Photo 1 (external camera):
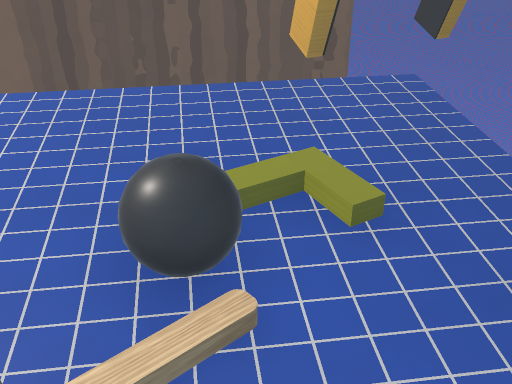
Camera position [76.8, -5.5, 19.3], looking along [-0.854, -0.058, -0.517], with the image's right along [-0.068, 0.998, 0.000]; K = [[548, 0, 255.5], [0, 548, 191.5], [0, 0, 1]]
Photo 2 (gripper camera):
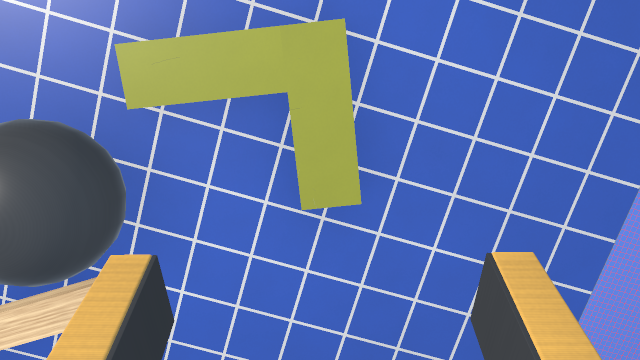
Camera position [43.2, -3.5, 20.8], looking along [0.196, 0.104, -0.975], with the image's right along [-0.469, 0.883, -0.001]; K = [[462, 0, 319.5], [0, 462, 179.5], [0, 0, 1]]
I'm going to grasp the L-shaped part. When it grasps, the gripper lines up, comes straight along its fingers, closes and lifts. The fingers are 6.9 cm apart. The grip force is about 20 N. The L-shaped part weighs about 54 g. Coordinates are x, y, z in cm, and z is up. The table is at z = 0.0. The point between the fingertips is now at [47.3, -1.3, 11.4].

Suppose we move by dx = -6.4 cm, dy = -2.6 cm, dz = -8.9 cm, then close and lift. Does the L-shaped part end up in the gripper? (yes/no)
no

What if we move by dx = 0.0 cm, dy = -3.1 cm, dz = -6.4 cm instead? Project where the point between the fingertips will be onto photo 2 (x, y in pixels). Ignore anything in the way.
[243, 167]

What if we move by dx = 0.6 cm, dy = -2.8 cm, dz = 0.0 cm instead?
[197, 255]

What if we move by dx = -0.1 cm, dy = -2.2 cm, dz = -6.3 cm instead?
[265, 178]

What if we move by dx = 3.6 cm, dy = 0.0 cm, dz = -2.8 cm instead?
[264, 345]

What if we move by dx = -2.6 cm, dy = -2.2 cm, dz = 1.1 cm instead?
[281, 145]

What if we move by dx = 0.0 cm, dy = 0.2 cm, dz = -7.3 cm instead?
[325, 203]
